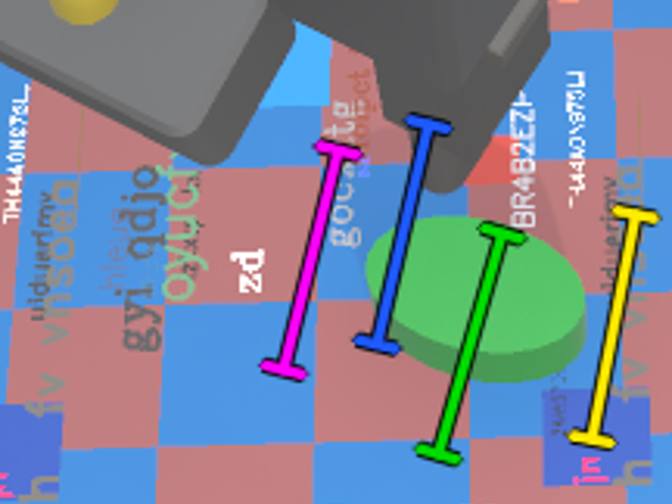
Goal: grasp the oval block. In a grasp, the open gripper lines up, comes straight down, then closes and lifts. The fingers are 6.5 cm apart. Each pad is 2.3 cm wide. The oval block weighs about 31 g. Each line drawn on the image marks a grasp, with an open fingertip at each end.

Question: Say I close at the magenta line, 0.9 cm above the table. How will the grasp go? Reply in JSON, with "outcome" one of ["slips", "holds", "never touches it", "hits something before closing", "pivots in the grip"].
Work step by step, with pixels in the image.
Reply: Open fingertips: [283, 369] and [338, 150]
Way in: clear.
Between the pads: nothing. They close 0.5 cm to the side of it.
Answer: {"outcome": "never touches it"}
